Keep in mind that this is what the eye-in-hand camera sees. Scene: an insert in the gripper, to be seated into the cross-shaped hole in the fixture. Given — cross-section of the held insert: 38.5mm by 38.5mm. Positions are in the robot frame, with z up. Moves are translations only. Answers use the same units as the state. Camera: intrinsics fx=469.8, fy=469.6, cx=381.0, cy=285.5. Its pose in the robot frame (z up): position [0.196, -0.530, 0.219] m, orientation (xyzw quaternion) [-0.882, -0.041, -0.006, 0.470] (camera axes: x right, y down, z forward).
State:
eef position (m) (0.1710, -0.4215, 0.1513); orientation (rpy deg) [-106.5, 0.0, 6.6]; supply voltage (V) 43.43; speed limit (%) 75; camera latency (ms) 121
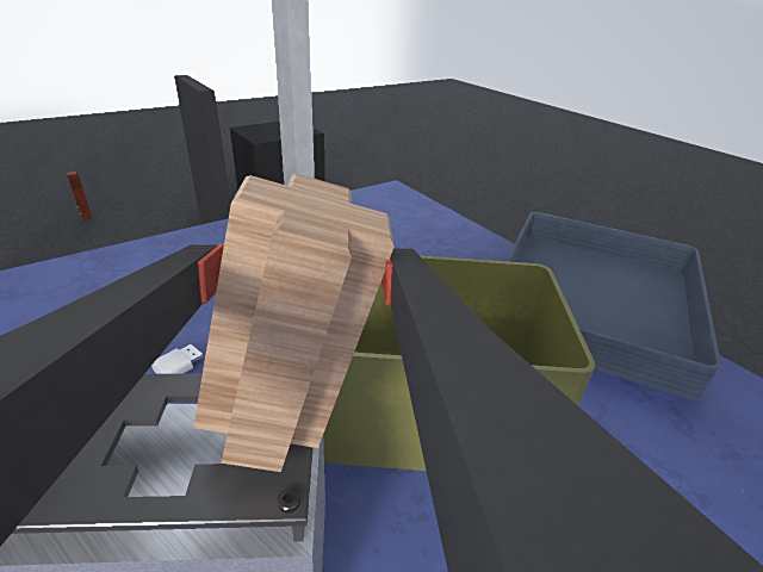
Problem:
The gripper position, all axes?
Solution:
(0.1710, -0.4215, 0.1513)
